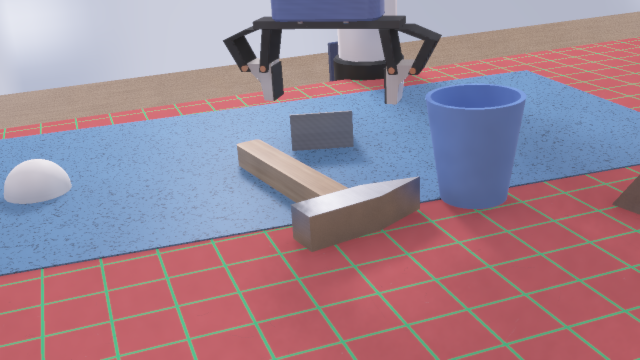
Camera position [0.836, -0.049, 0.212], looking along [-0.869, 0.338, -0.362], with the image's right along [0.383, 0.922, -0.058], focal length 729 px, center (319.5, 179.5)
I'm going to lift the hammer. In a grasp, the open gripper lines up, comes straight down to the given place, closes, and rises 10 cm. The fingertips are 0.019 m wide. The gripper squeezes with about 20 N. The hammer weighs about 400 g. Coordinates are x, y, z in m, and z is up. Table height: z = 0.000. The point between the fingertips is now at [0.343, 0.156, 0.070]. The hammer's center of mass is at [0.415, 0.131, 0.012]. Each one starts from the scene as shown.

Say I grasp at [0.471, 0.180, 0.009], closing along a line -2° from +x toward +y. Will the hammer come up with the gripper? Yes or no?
No

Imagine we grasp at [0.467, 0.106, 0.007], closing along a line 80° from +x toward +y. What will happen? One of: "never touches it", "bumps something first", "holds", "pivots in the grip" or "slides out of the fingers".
never touches it

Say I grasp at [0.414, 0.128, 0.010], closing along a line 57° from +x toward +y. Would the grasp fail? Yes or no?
No

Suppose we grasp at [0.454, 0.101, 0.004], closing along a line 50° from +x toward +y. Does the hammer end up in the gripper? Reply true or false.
false
